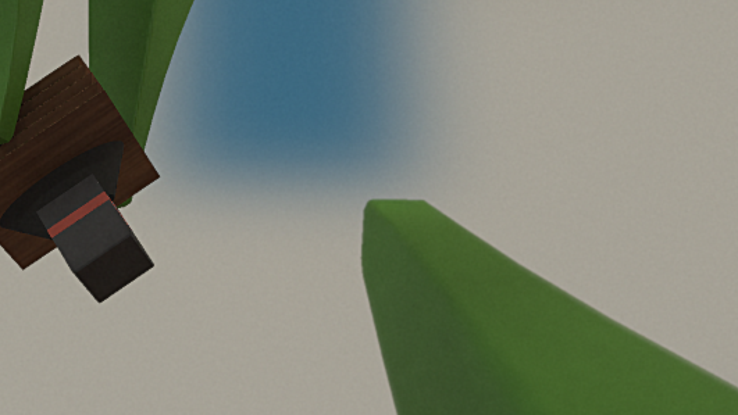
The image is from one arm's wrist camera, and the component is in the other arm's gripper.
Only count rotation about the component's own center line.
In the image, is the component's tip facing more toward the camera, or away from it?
Toward
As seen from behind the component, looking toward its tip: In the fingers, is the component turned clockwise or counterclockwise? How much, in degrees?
Counterclockwise, 16°
